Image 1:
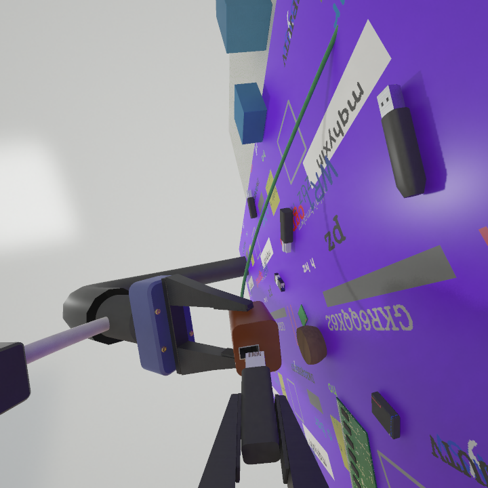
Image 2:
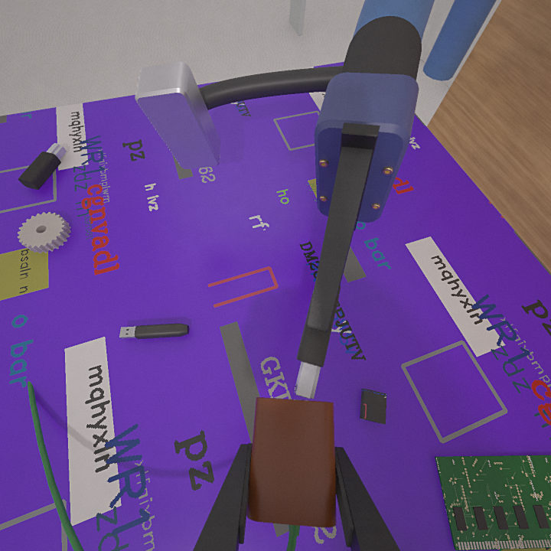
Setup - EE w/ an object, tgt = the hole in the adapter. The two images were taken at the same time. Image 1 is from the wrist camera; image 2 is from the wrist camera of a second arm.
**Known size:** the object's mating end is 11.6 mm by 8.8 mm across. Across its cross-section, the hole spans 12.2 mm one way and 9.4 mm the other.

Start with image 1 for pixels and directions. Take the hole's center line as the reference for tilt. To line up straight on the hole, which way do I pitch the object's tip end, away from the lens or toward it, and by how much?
Away from the lens, 11°
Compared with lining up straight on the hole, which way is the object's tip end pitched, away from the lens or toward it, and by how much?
Toward the lens, 11°
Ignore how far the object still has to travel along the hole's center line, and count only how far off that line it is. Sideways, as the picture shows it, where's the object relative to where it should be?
Too far right
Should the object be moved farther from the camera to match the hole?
No
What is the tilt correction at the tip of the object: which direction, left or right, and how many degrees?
Left, 10°
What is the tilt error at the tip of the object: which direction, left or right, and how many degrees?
Right, 10°
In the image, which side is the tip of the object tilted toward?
Right
